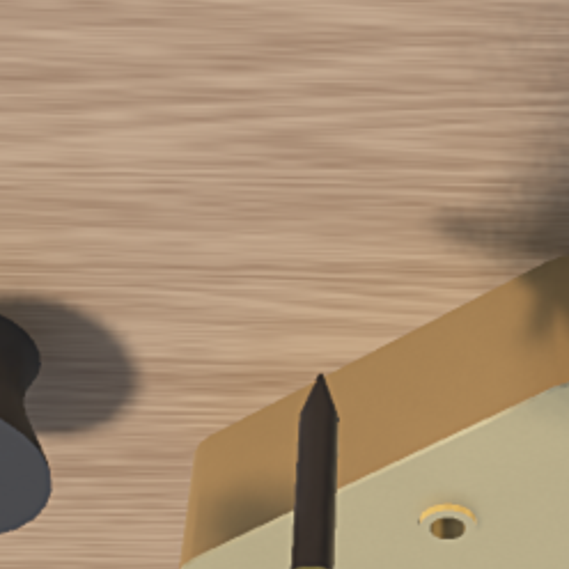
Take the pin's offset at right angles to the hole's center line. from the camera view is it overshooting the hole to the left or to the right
to the left
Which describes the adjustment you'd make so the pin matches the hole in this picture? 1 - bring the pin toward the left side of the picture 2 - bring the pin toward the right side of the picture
2
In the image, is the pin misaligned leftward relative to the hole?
Yes
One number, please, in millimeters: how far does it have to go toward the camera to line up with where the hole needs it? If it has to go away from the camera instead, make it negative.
-40.2 mm
